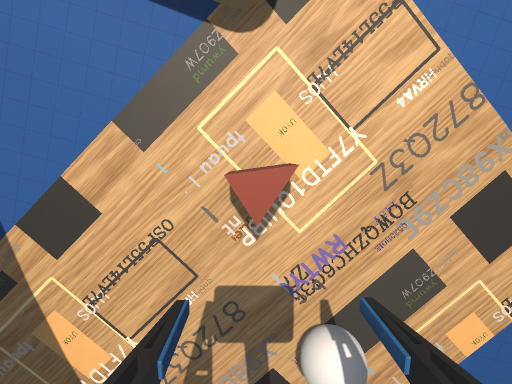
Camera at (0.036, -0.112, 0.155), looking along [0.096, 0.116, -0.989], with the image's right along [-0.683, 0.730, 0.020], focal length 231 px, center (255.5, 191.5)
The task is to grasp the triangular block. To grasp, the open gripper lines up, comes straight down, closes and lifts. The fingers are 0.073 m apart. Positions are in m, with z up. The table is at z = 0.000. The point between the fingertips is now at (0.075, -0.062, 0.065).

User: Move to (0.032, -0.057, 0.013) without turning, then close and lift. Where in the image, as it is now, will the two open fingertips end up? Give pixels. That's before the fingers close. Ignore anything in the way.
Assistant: (261, 213) and (375, 213)

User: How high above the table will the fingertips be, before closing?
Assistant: 0.013 m

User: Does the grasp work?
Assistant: No.
